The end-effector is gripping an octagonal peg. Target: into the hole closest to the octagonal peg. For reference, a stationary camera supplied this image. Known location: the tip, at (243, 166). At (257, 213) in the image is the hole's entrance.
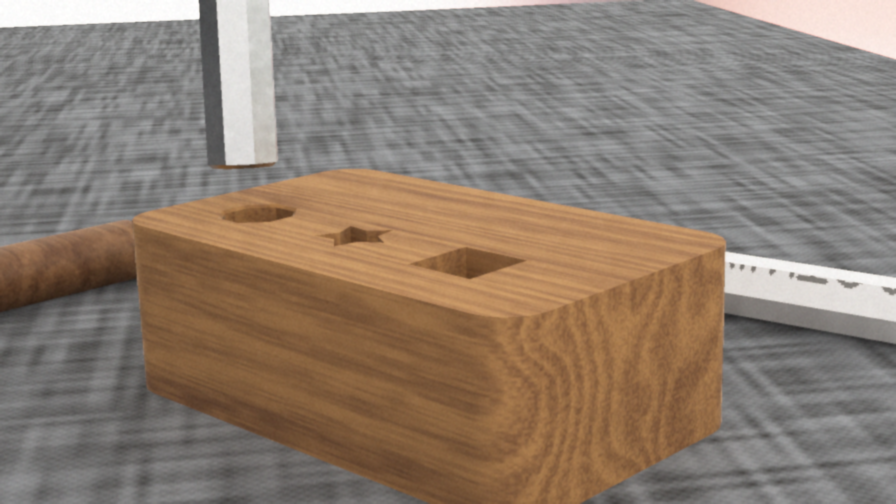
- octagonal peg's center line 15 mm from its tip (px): (237, 63)
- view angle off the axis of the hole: 76°
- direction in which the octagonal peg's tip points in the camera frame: [0.04, 0.99, 0.12]
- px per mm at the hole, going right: 6.9
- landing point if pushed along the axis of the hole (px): (246, 209)
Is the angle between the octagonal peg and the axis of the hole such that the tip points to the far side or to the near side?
near side
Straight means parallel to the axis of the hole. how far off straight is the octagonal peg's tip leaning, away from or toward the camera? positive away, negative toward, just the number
-8°
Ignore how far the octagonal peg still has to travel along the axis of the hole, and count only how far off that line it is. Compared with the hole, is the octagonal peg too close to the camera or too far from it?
Too far
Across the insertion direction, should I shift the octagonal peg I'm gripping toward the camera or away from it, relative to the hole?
I should shift it toward the camera.
